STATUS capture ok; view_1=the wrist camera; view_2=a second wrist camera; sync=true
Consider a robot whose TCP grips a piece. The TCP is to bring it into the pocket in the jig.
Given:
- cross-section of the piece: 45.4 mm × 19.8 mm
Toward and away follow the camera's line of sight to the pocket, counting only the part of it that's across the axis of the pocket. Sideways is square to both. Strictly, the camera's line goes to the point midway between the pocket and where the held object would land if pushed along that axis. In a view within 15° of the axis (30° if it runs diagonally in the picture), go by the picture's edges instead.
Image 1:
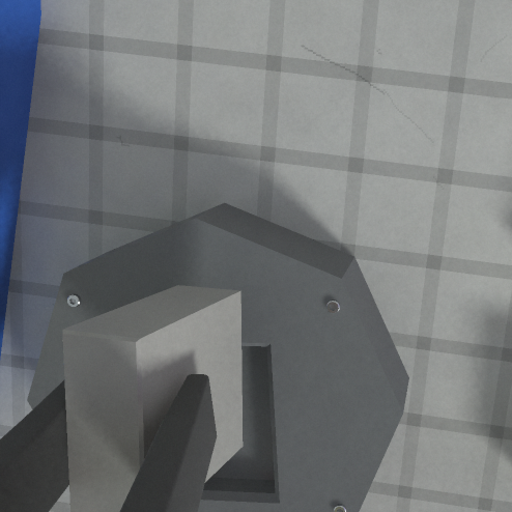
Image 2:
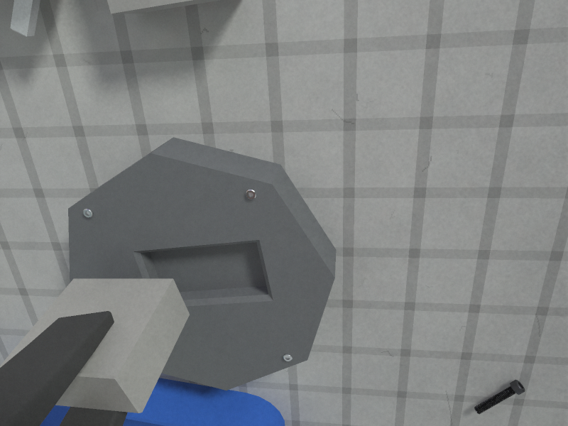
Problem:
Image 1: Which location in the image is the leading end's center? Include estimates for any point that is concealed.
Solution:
[211, 365]

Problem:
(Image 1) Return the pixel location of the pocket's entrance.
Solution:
[229, 424]

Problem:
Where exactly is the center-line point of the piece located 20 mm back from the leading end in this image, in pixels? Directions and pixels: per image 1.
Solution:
[167, 393]

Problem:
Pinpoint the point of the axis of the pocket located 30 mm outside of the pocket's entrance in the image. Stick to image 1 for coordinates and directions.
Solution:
[187, 486]

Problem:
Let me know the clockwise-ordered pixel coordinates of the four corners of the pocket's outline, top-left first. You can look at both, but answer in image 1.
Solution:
[183, 347], [264, 349], [273, 497], [196, 494]

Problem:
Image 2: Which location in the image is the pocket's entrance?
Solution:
[203, 276]

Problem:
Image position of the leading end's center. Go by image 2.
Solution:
[132, 295]

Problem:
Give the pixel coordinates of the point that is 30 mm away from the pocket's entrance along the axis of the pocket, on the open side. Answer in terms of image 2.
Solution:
[177, 323]

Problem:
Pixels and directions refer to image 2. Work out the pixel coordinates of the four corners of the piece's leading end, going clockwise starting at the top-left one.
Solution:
[76, 278], [172, 278], [188, 311], [96, 309]

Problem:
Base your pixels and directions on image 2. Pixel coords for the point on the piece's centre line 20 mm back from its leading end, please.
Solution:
[105, 335]

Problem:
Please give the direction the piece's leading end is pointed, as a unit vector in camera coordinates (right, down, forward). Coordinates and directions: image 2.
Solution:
[0.19, -0.58, 0.79]

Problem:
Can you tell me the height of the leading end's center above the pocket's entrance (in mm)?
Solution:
12.4

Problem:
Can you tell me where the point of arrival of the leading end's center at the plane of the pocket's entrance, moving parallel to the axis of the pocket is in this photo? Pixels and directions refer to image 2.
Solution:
[145, 277]

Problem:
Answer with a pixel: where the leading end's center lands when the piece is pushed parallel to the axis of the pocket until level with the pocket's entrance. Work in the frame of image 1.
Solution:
[228, 346]

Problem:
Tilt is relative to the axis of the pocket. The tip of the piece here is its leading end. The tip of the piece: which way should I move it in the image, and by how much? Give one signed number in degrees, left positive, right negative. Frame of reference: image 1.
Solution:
11°

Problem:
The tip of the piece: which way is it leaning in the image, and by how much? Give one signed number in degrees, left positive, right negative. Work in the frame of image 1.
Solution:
-11°

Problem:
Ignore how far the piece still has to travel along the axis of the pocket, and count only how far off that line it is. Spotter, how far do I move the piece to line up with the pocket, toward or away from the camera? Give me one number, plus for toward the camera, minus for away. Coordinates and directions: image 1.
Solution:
-21.8 mm

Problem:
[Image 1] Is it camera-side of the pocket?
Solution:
Yes.

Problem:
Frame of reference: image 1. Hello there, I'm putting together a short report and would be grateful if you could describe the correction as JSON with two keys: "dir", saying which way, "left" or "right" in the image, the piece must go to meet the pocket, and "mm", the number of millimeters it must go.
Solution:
{"dir": "right", "mm": 14.8}

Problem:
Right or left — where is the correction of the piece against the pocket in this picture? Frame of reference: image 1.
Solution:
Right

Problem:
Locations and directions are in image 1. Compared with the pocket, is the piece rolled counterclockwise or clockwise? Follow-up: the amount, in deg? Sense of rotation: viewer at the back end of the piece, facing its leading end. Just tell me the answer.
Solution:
1 degree clockwise

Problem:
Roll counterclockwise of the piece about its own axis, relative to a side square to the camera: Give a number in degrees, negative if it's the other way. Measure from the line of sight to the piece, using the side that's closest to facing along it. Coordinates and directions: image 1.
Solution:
-35
